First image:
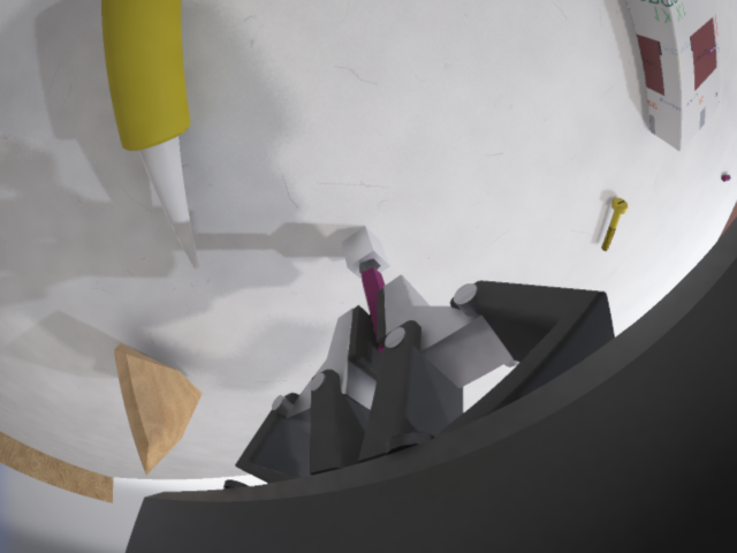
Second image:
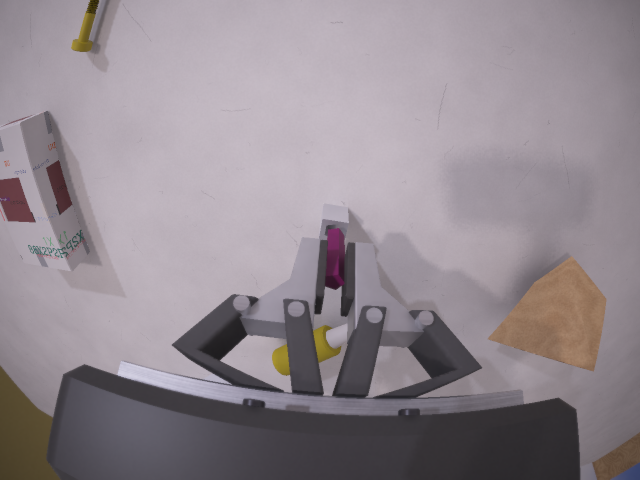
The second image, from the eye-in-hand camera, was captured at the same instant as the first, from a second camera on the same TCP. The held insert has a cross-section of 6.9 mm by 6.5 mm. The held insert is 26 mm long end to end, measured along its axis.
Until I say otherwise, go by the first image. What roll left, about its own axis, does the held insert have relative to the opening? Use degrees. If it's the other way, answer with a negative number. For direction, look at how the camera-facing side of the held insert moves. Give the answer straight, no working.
4

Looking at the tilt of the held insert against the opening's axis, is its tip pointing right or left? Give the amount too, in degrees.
right, 1 degree

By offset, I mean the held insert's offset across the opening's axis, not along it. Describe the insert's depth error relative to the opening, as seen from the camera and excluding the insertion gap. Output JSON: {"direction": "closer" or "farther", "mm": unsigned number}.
{"direction": "farther", "mm": 0.7}

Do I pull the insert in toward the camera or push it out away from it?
Pull it in toward the camera, 0.7 mm.
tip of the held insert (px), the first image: [370, 275]
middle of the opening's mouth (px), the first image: [369, 267]
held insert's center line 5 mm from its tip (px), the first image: [373, 287]
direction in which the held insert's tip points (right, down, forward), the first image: [-0.19, -0.69, 0.70]
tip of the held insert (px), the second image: [335, 235]
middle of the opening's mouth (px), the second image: [333, 231]
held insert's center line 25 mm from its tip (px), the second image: [333, 280]
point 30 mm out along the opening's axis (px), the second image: [332, 283]
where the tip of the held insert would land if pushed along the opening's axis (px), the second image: [335, 230]
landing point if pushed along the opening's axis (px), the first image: [368, 269]
